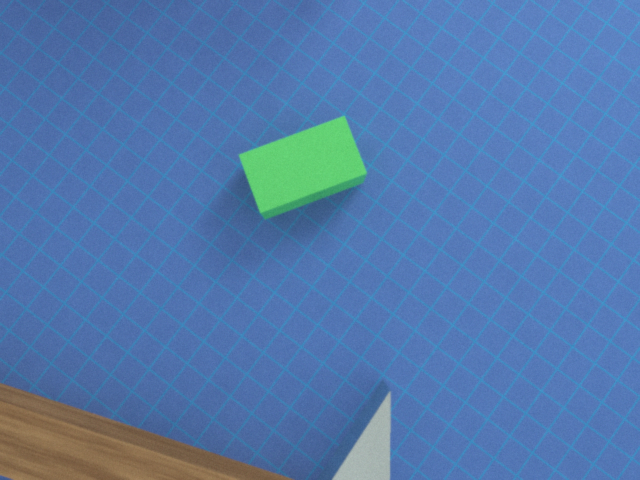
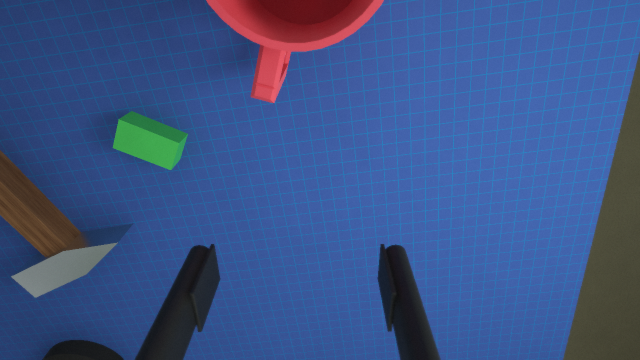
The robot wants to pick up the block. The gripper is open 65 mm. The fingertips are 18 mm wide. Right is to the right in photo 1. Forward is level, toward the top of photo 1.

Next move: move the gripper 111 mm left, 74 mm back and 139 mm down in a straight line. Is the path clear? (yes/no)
yes
